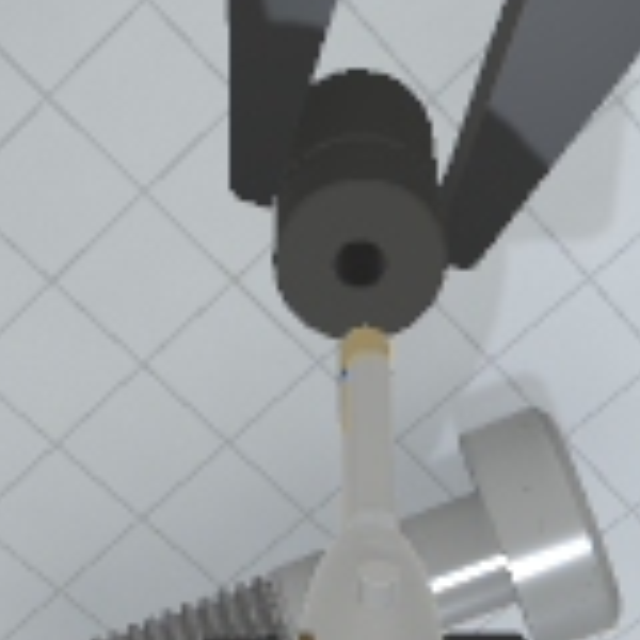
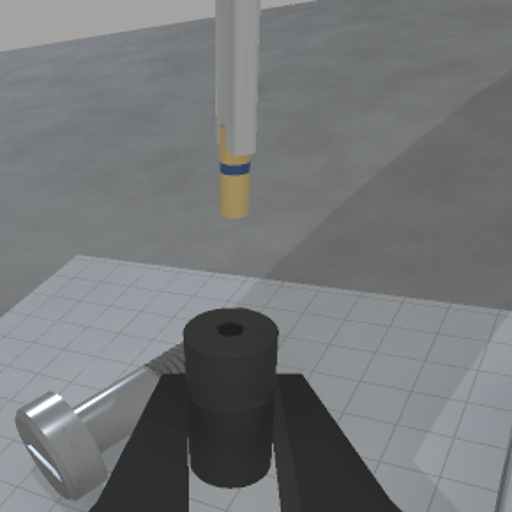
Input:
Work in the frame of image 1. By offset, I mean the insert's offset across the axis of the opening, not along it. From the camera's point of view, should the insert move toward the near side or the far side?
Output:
Toward the far side.
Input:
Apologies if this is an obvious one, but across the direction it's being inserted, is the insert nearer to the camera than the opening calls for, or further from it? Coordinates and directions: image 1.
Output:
nearer
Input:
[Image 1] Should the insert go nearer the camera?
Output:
No
